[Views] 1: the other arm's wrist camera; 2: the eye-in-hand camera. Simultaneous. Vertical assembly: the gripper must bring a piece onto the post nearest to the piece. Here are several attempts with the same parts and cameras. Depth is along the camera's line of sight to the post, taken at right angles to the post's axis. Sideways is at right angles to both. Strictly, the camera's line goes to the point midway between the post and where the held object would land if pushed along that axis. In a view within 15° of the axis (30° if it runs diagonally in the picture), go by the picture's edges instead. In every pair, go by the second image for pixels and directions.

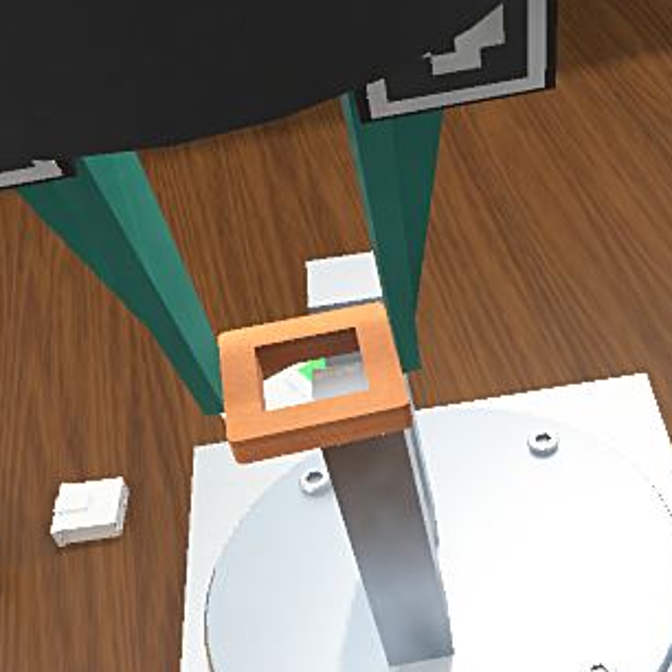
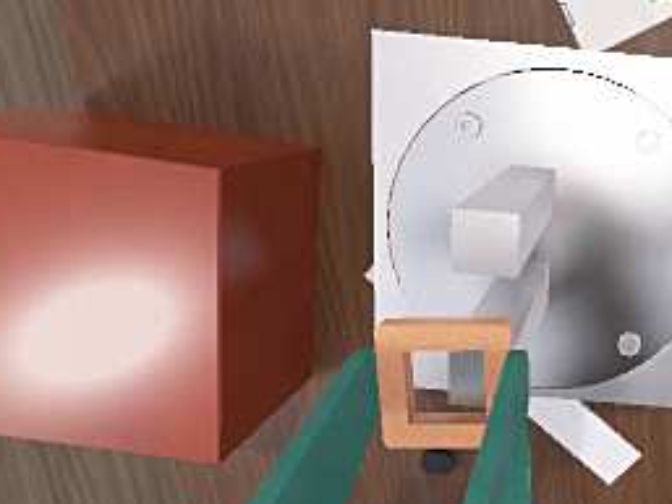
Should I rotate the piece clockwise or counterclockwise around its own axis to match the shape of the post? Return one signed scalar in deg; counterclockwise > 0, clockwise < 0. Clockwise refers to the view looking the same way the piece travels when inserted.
-5
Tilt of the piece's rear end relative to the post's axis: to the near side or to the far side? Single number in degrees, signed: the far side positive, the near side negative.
-2

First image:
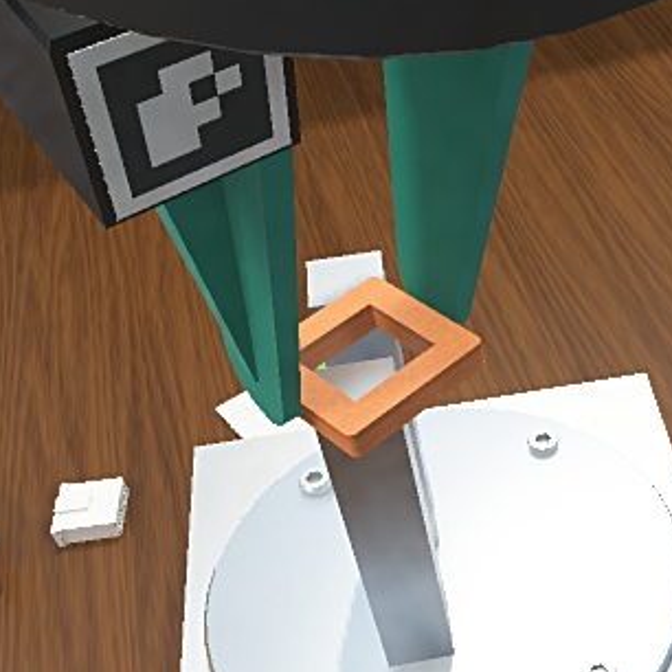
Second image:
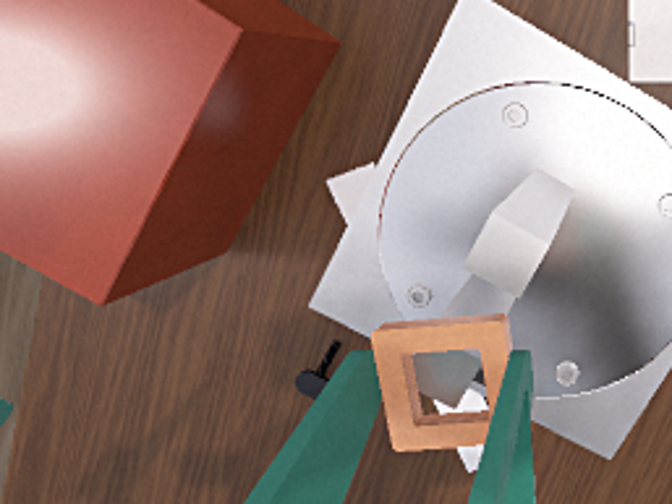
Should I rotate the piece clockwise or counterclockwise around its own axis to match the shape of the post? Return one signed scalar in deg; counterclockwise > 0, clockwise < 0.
-36
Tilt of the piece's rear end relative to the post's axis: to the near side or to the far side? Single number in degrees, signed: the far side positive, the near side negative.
0

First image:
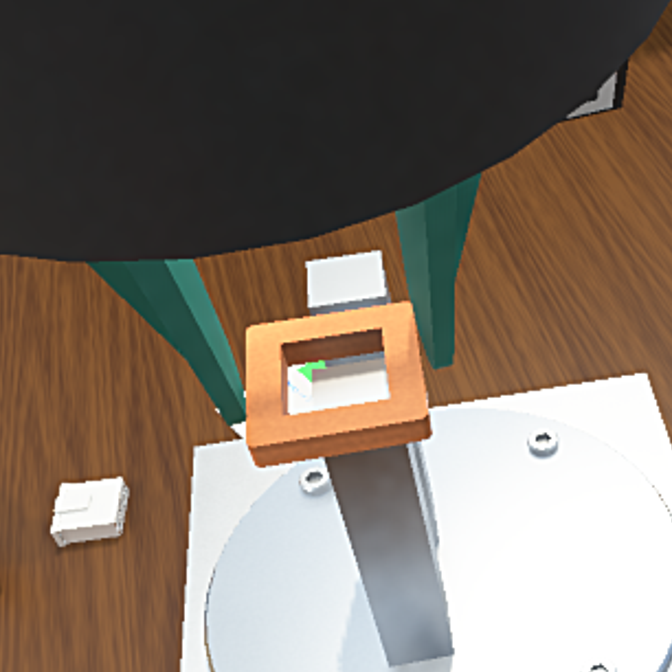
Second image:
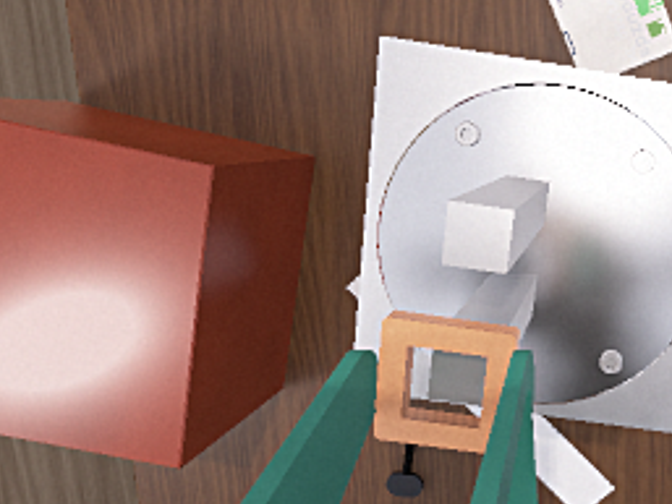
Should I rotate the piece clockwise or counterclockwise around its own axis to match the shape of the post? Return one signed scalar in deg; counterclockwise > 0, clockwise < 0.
0
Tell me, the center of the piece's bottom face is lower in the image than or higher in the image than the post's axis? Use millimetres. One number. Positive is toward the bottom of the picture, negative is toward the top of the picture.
0.5
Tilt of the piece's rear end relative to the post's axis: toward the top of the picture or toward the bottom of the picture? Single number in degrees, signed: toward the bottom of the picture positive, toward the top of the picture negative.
2

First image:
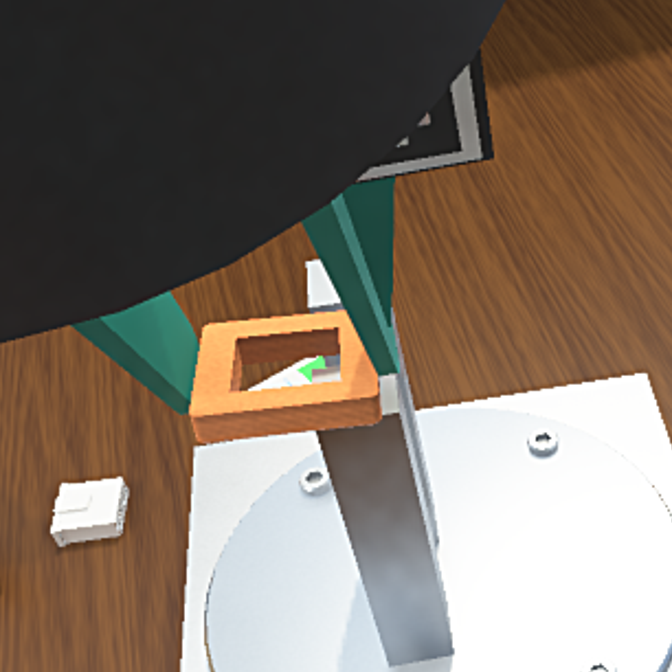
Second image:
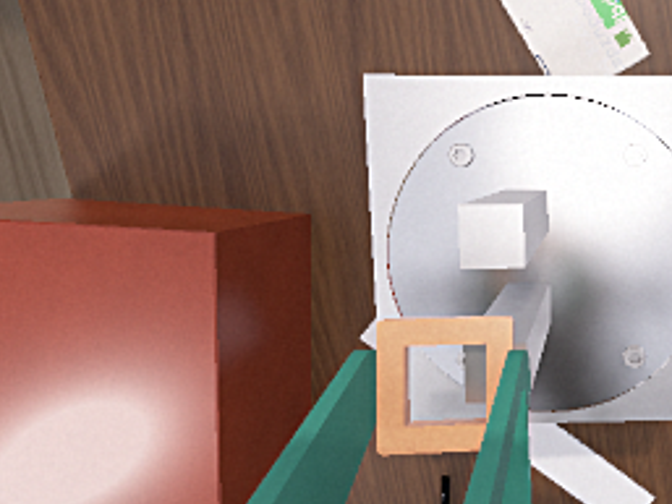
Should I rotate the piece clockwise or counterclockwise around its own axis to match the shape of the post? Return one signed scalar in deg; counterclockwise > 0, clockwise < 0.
0
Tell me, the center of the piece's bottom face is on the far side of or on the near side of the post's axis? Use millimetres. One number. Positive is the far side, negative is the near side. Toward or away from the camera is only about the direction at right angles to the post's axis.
4.0
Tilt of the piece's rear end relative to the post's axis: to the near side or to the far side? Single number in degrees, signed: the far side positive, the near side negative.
-10
